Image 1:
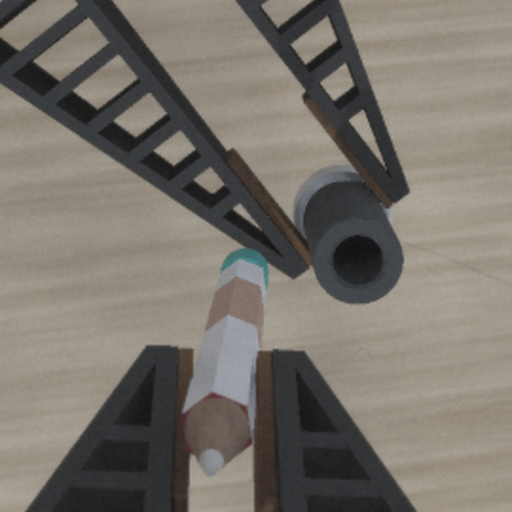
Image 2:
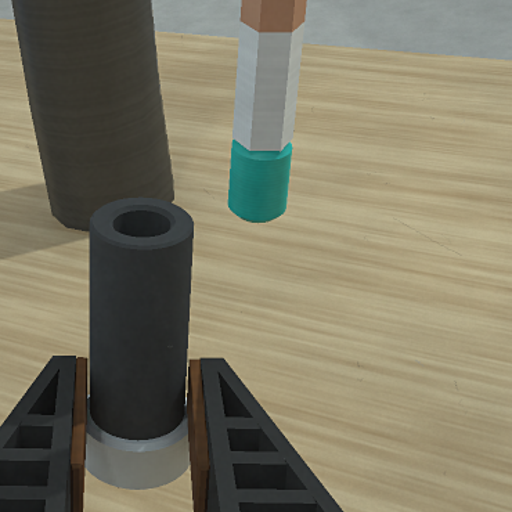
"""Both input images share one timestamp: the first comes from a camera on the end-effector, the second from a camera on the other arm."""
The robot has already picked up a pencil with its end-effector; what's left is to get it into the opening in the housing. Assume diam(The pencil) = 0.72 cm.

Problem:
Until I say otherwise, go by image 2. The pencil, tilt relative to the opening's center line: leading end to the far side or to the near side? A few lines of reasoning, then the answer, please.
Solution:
If it were straight, the pencil would be seen about 62° from end-on
It's seen about 57° from end-on
Its back end leans 62 - 57 = 5° to the near side, so its leading end points to the far side
So: Far side

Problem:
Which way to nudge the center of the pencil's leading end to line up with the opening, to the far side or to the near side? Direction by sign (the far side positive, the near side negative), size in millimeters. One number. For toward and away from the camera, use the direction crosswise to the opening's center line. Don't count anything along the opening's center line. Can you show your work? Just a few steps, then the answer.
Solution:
Image 2: leading end at (256, 211), opening at (141, 220)
Image 1: leading end at (245, 270), opening at (358, 261)
Let g be the gap along the axis, d the offset away from image 2's camera, and s the offset to the right in image 2
s ≈ 14.7 mm
In image 2 it looks 1.5 mm out along the axis: 0.87 g + 0.48 d - 0.03 s = 1.5
In image 1 it looks -4.4 mm out along the axis: 0.24 g + 0.95 d + 0.22 s = -4.4
Solving: g = 7.7 mm, d = -10.0 mm
So: +10.0

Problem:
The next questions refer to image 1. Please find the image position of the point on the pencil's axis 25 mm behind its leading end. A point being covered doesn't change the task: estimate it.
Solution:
(239, 301)

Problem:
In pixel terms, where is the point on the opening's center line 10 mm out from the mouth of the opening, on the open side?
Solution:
(363, 276)

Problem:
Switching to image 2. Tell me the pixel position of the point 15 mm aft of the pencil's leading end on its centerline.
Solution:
(265, 103)

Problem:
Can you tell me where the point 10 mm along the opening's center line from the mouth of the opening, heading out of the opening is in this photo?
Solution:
(143, 154)

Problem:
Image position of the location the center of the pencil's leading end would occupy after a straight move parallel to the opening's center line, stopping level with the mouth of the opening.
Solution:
(252, 264)

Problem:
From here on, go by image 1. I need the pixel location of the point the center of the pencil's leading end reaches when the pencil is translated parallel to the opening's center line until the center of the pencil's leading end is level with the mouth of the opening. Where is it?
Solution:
(244, 259)
